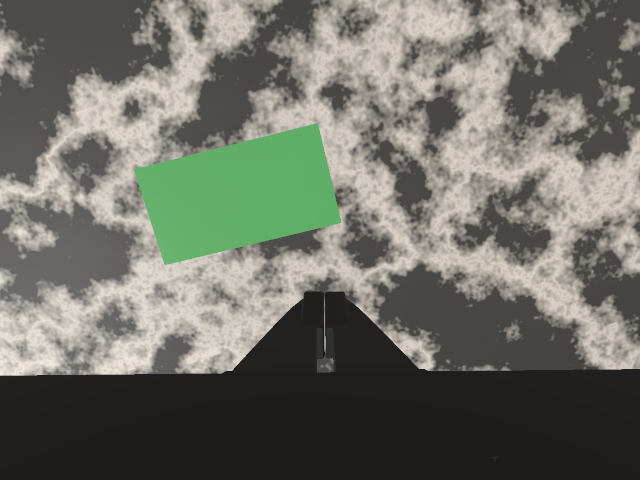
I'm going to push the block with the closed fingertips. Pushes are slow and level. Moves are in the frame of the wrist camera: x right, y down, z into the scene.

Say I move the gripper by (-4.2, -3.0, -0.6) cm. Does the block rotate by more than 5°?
Yes.
